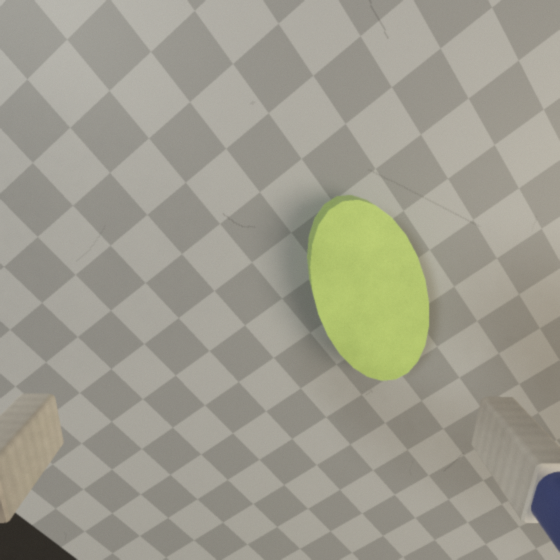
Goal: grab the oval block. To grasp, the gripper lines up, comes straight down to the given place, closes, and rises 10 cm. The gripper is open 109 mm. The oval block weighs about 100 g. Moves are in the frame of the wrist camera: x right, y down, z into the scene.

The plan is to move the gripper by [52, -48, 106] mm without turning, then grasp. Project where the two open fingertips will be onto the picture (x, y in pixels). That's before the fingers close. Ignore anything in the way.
[269, 258] and [475, 261]

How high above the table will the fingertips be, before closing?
27 mm

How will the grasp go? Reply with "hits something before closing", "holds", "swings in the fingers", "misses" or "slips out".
misses
